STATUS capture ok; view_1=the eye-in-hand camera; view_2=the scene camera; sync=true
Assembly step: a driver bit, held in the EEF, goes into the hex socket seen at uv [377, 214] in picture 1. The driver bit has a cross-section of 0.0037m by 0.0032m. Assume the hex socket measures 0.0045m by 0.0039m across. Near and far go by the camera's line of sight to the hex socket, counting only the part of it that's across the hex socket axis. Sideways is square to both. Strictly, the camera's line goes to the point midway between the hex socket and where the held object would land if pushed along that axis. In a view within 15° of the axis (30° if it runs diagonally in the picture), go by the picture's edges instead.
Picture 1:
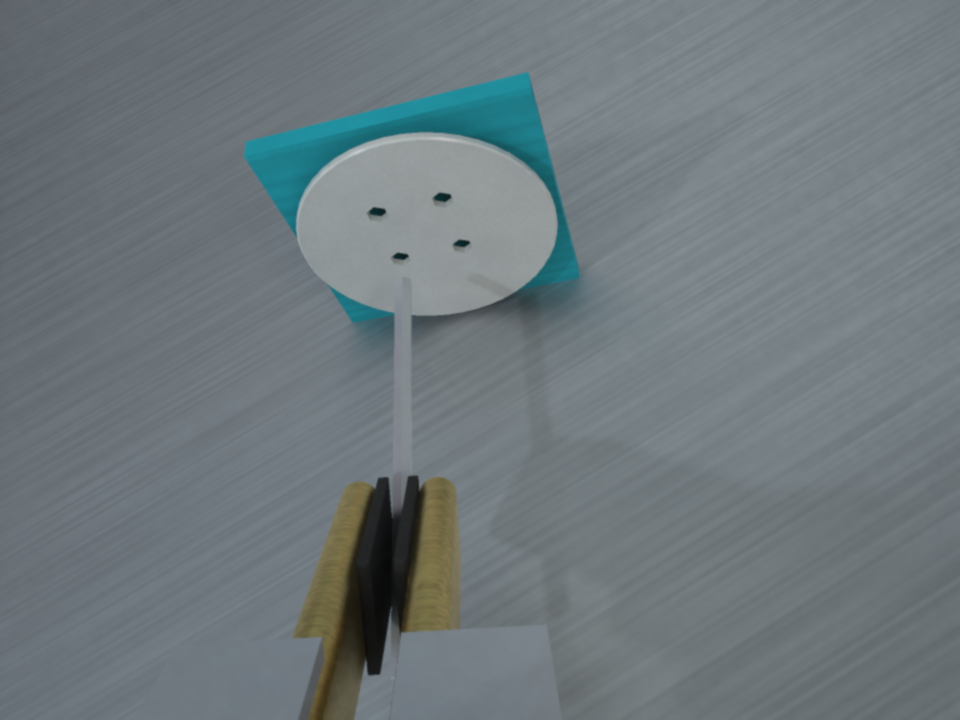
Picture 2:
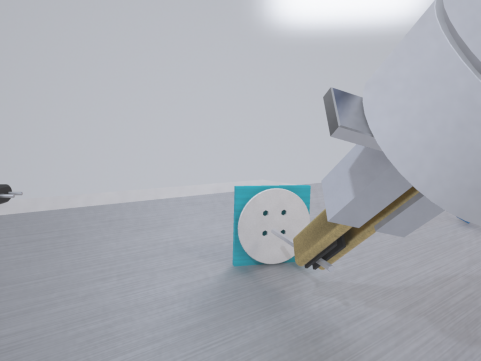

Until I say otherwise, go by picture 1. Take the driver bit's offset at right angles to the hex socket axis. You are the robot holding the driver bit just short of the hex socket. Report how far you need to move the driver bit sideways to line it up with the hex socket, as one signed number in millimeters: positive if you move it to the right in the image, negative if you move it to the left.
-5.5 mm

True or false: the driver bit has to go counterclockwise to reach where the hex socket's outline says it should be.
True.

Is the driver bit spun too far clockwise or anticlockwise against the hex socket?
clockwise

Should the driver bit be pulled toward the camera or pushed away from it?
pulled
